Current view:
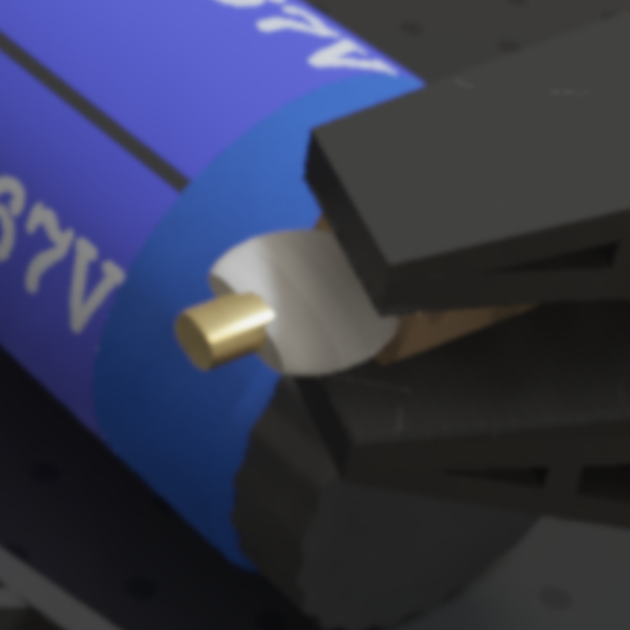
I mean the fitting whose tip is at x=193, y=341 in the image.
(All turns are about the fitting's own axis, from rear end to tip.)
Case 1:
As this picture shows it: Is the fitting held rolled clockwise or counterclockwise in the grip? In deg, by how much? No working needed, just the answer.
clockwise, 16.3°
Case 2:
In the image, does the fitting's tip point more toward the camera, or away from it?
toward
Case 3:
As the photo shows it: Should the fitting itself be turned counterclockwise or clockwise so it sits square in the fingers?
counterclockwise
